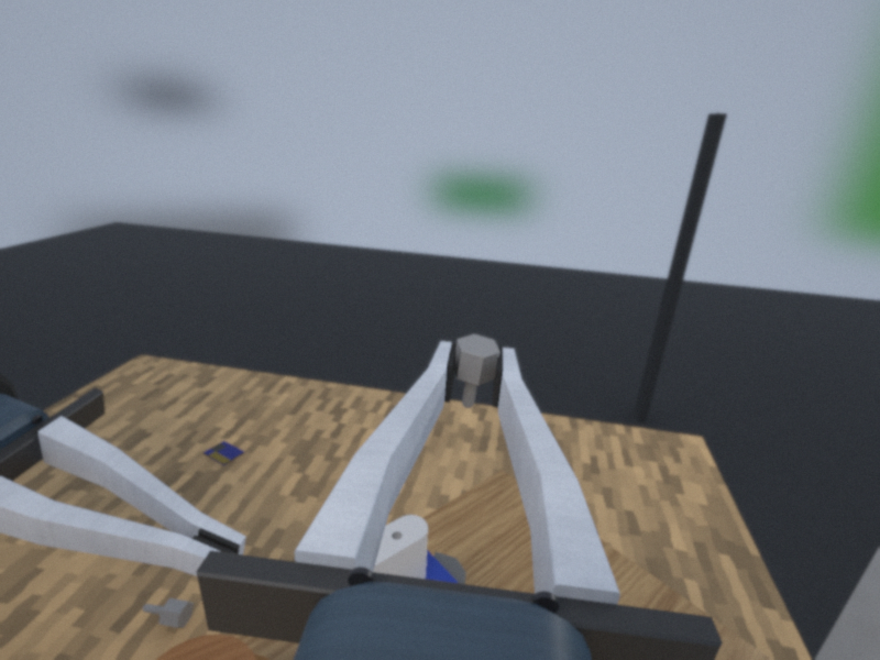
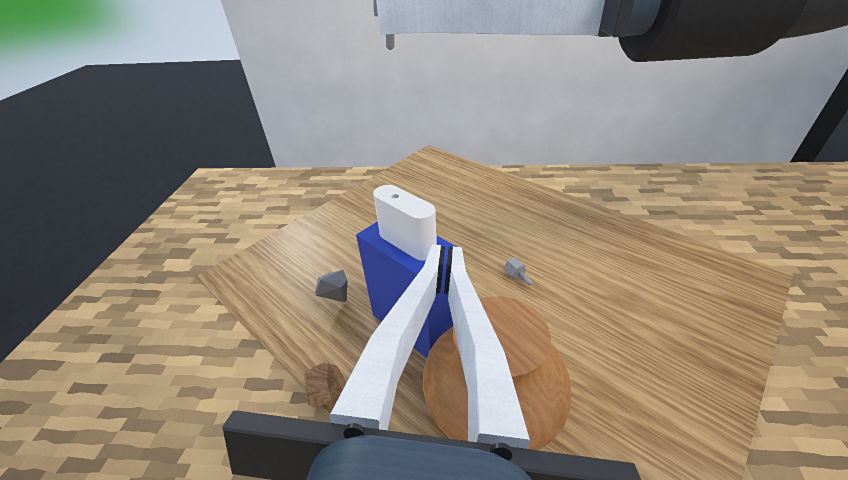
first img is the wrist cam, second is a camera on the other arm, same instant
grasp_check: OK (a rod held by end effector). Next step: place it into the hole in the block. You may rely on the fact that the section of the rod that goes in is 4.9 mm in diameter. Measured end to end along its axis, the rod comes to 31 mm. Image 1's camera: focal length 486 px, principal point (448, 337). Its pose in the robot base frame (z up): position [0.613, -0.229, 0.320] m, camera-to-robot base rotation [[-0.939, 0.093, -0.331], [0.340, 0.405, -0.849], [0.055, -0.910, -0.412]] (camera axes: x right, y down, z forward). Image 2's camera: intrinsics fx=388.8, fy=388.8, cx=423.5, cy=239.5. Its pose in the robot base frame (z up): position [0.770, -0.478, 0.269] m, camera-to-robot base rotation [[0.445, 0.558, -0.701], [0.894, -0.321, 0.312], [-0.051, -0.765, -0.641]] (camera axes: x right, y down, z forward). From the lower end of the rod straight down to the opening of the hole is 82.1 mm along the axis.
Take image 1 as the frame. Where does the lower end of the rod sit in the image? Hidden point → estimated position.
(467, 407)

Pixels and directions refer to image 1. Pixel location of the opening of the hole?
(397, 535)

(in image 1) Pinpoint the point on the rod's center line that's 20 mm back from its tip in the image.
(474, 367)

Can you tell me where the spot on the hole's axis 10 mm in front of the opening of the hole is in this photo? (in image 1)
(397, 520)

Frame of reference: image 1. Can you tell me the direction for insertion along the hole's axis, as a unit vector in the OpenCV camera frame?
[-0.05, 0.91, 0.41]

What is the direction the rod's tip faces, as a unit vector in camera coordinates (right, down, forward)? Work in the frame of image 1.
[-0.13, 0.86, 0.49]

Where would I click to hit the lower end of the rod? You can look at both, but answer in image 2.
(390, 49)

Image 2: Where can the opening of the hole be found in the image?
(395, 196)

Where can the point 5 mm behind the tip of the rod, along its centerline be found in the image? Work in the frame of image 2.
(390, 40)

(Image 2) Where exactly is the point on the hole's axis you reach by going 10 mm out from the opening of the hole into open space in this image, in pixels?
(393, 183)

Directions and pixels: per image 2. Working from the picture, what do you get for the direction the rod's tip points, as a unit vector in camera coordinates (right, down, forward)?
[-0.03, 0.82, 0.58]

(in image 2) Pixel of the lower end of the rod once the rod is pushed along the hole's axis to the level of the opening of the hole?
(402, 172)

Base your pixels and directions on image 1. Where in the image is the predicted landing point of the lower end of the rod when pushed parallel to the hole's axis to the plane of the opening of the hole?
(455, 549)

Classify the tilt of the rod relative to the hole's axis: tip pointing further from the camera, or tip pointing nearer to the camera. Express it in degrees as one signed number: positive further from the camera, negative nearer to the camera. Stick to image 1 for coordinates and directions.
5

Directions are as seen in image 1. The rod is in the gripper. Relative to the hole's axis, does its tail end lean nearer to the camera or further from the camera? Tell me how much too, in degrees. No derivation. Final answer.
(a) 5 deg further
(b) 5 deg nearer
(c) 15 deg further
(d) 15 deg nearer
b

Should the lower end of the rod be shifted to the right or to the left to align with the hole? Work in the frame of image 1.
Left

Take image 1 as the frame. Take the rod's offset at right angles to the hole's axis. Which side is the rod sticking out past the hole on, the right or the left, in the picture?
right

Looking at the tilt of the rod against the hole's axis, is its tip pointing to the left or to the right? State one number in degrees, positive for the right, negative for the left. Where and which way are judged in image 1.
-4

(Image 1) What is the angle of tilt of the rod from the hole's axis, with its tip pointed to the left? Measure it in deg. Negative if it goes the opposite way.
4

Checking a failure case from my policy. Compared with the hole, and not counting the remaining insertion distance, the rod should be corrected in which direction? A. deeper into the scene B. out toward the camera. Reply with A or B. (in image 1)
A

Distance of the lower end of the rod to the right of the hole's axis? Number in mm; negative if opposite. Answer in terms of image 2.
6.8
